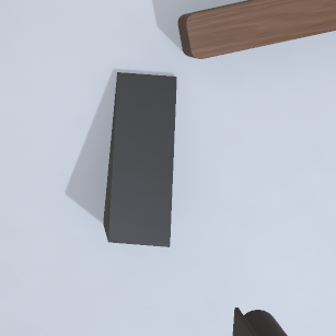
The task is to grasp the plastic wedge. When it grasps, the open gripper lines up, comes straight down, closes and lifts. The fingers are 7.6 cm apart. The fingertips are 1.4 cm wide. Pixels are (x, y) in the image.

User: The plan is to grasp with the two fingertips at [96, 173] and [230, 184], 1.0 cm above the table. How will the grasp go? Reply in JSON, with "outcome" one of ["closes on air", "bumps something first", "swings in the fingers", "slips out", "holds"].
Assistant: {"outcome": "holds"}
